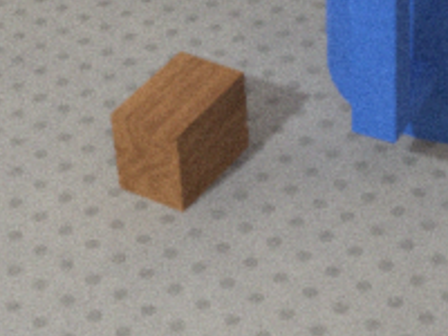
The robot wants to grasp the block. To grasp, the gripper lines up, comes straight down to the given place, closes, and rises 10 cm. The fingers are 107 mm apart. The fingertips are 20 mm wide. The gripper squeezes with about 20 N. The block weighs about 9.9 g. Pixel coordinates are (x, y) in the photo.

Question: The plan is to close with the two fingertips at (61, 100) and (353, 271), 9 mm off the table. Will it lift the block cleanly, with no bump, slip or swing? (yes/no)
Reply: yes
